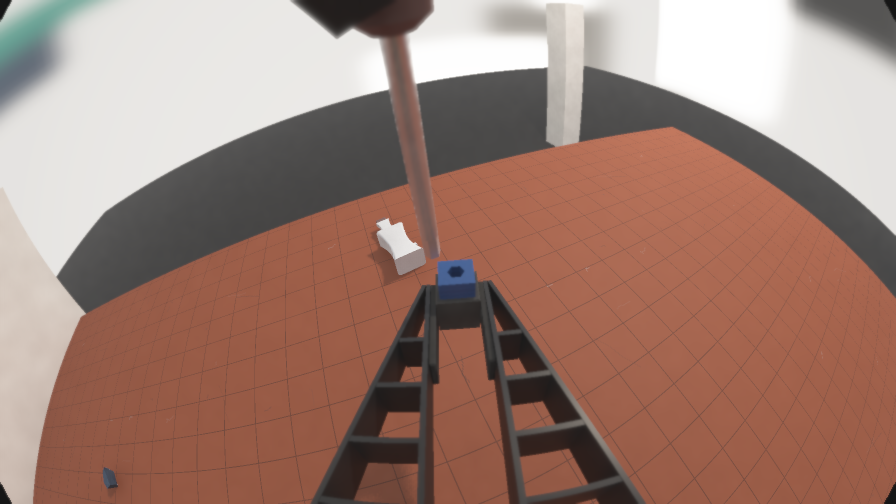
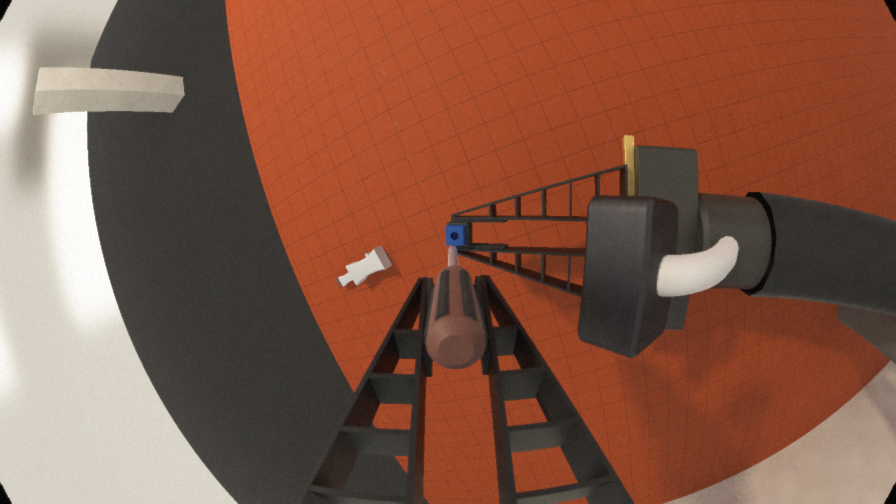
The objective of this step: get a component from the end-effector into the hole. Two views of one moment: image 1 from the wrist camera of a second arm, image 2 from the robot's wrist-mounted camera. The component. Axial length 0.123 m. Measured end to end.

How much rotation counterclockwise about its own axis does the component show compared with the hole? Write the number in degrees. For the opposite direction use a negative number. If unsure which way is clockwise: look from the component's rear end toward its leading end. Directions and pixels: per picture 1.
20
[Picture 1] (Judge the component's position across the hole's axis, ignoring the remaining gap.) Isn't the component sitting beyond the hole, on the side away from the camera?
No
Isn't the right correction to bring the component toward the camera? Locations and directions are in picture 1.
No
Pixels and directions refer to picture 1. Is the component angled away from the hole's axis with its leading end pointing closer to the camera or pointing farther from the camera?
farther
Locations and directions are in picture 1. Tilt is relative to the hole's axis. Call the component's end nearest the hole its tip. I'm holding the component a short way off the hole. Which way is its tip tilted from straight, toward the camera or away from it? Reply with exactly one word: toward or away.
away
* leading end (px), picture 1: (432, 253)
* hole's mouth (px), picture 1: (455, 271)
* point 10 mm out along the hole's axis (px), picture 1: (454, 249)
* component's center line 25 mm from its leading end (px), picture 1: (422, 197)
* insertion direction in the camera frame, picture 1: [0.07, 0.75, 0.66]
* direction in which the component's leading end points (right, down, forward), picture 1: [0.07, 0.56, 0.83]
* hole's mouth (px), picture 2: (454, 236)
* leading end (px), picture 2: (452, 249)
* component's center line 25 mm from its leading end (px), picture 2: (453, 258)
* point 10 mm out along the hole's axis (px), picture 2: (450, 238)
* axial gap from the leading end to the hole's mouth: 9.9 mm
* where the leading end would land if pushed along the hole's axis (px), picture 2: (456, 246)
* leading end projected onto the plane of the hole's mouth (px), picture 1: (435, 275)
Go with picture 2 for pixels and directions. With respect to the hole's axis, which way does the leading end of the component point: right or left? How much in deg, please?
14° left
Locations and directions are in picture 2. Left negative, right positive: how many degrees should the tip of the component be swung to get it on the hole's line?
14°
